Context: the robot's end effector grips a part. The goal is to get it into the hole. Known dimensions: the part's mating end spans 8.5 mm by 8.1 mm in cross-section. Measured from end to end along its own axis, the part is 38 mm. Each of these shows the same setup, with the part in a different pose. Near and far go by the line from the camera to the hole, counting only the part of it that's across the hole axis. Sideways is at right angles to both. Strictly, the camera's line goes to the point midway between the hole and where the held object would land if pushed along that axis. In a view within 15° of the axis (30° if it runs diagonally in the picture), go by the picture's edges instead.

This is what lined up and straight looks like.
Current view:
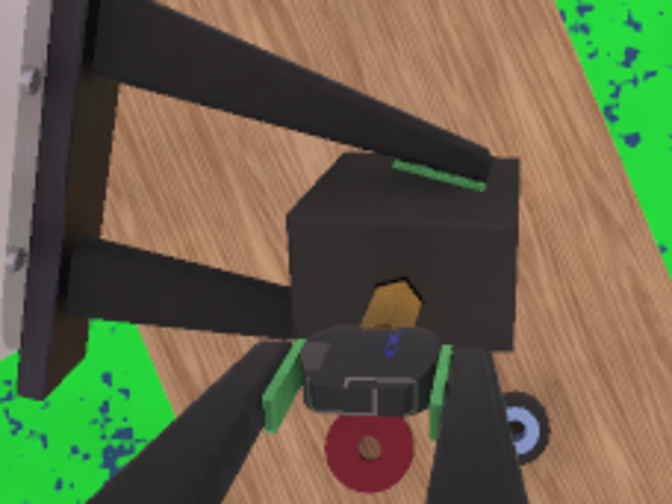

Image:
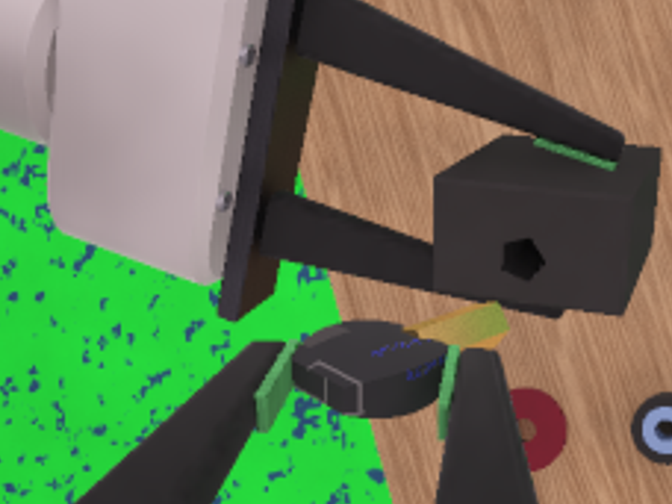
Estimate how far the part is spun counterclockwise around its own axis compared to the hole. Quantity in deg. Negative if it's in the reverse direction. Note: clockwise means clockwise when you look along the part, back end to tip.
0
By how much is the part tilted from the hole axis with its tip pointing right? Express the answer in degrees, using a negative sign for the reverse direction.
26
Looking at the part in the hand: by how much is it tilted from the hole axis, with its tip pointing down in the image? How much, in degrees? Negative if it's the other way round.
2
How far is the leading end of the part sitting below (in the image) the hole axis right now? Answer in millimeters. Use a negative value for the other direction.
2.3

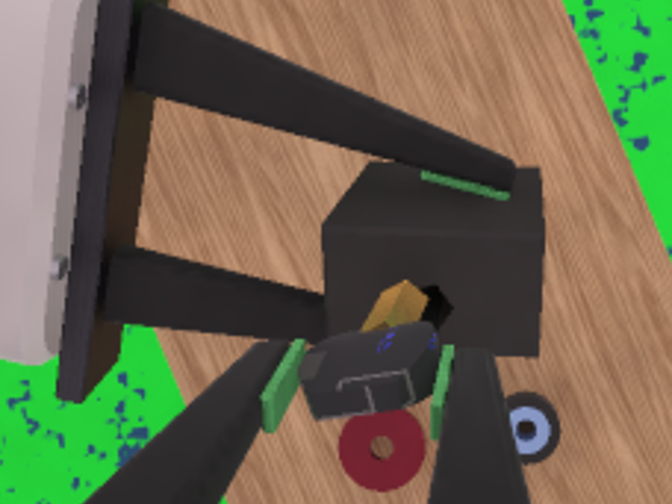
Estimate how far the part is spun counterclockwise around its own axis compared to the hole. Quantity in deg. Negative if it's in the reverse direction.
13
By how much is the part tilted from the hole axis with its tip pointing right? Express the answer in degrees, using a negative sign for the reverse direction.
3
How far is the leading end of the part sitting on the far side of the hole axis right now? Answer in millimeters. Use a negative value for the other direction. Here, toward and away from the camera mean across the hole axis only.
-2.3

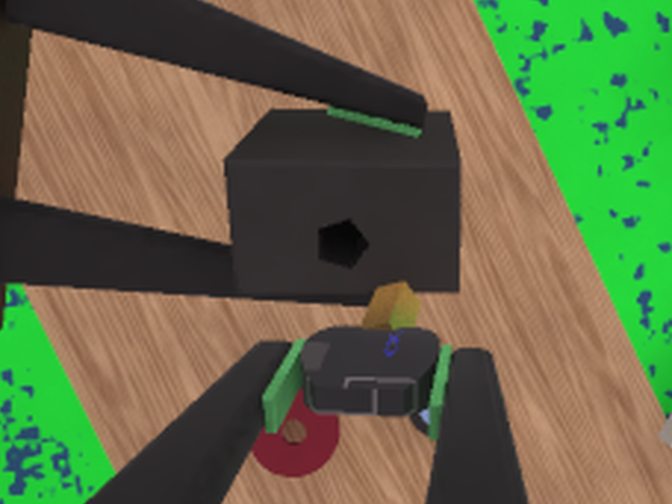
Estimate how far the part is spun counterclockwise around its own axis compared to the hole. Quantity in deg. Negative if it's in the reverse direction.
0
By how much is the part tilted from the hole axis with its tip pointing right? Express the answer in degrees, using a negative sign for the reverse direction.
7
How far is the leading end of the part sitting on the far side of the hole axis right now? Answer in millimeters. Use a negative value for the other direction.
8.0

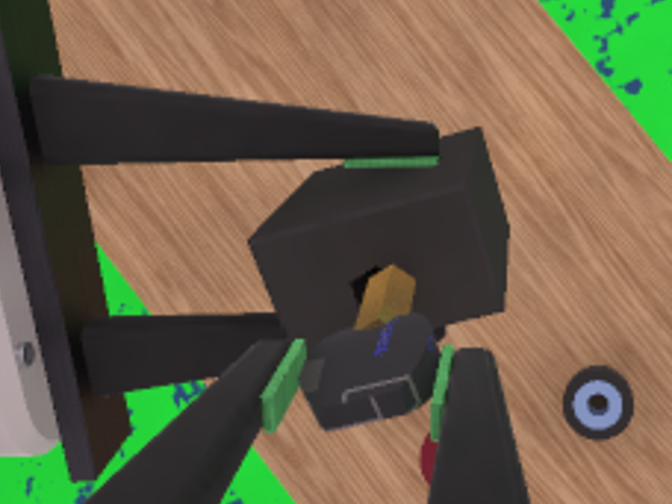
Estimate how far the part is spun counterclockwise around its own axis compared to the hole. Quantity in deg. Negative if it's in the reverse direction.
0
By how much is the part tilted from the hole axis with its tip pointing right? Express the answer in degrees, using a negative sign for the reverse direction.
-4
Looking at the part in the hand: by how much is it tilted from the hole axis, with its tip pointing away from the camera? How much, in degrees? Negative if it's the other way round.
-6
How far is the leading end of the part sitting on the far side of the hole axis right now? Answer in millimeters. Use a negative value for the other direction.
-2.9

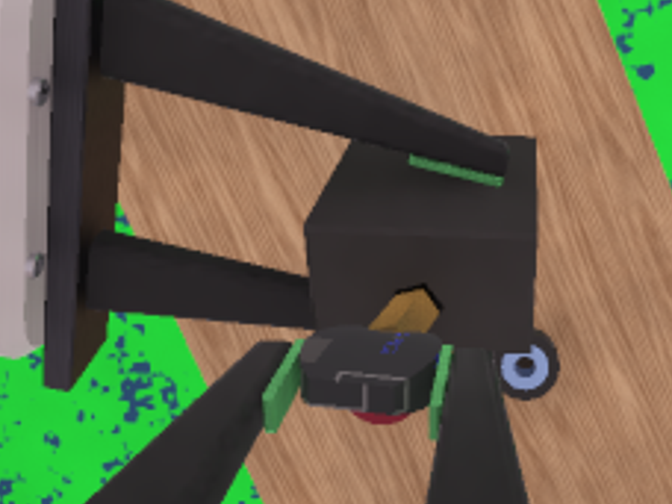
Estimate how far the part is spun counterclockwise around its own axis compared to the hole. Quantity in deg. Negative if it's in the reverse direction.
0
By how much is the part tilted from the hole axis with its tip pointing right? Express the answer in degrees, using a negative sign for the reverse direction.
10
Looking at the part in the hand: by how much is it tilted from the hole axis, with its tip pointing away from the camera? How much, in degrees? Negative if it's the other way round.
9
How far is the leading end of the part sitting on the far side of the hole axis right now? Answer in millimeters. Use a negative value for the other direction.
0.0

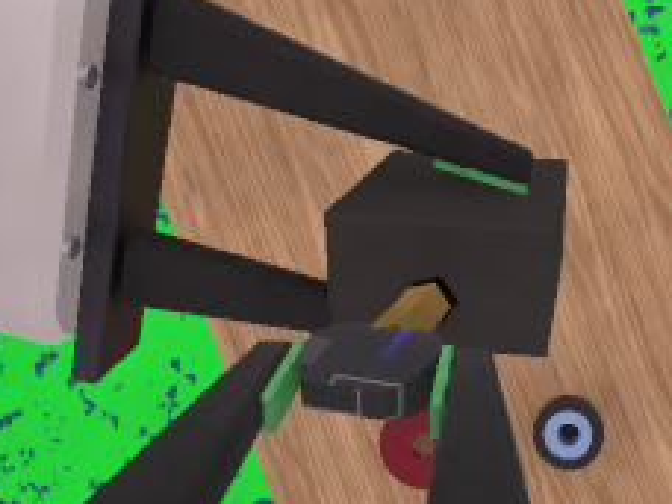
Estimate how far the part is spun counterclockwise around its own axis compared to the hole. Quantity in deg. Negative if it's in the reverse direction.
0
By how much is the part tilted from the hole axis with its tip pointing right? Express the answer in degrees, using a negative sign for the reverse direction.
6
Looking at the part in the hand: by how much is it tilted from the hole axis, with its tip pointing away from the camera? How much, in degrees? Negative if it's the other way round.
-3

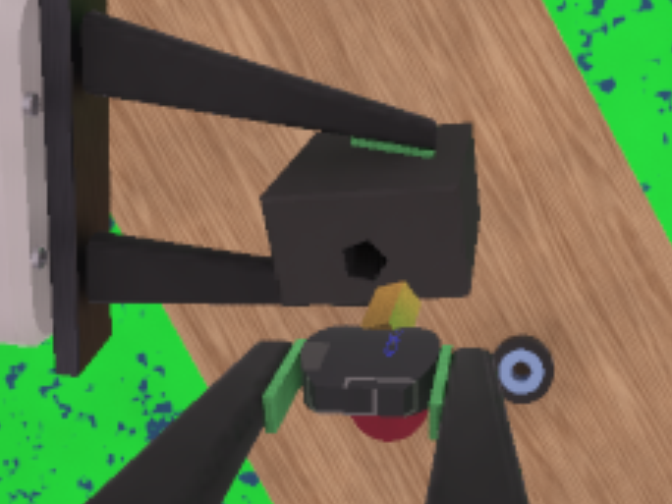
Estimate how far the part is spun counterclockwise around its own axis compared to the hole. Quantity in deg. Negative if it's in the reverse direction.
-6
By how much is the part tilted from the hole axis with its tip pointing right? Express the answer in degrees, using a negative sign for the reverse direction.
2
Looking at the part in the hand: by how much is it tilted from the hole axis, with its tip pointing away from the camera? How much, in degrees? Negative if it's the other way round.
3
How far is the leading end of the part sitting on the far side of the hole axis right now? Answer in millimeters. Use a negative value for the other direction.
-6.8
